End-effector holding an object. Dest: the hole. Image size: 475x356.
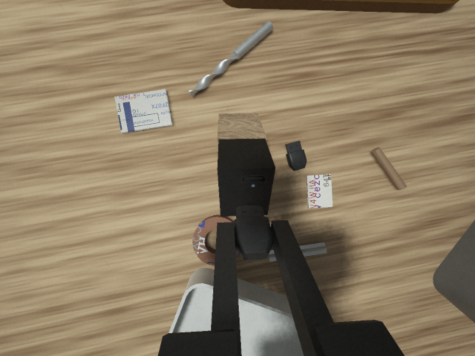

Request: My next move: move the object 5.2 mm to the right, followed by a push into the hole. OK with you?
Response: Yes. It's already straight, so go ahead.
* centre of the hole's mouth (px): (253, 179)
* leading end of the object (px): (249, 208)
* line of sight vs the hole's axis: 40°
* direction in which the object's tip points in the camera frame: [-0.06, -0.63, 0.78]
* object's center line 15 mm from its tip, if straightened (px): (252, 232)
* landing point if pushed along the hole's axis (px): (245, 179)
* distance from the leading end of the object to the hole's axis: 5.2 mm
